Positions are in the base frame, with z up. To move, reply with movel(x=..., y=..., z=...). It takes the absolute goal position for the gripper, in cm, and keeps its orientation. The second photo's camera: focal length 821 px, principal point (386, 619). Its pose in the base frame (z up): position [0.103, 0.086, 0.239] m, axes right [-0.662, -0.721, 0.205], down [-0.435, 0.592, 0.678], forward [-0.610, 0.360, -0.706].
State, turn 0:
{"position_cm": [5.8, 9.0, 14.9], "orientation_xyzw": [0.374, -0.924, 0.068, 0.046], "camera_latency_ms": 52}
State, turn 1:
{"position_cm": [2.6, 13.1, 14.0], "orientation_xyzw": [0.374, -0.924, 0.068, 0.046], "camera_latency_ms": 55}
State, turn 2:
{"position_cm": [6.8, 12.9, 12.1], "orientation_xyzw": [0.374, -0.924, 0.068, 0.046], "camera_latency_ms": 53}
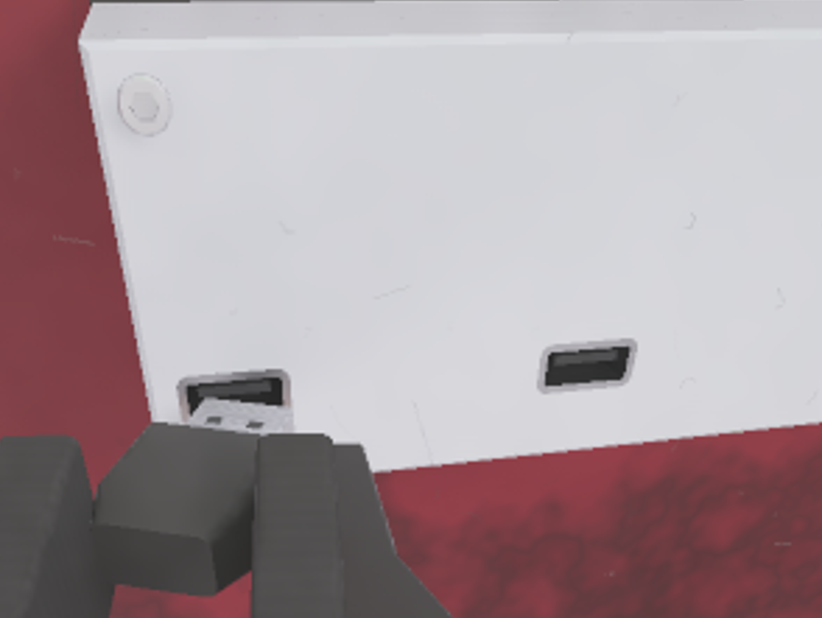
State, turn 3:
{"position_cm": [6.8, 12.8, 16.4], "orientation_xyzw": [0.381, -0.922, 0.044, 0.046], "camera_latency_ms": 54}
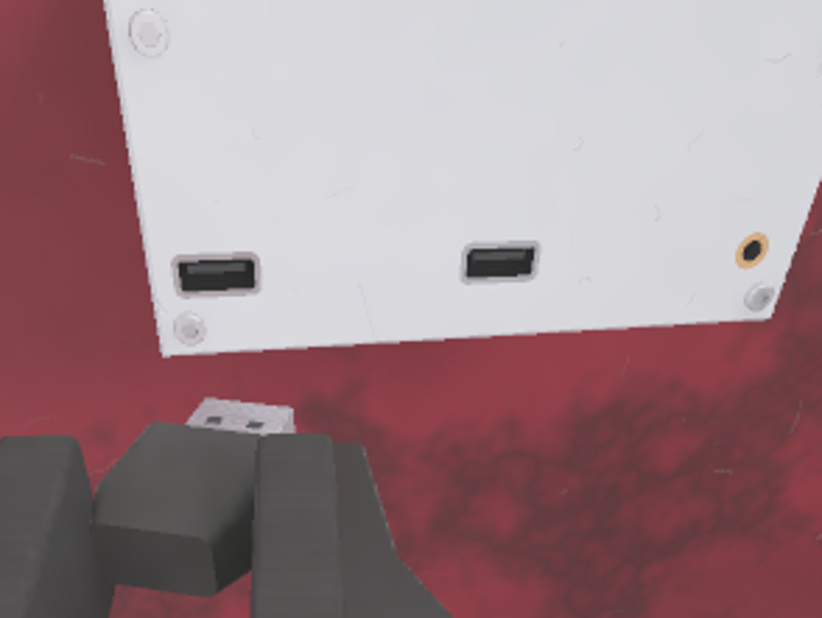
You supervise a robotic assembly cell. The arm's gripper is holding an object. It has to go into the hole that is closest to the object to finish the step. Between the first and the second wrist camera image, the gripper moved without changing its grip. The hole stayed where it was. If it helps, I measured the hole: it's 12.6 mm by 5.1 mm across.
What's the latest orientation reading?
[0.381, -0.922, 0.044, 0.046]
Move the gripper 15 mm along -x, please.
movel(x=5.3, y=12.8, z=16.4)
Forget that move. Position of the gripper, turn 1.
[2.6, 13.1, 14.0]
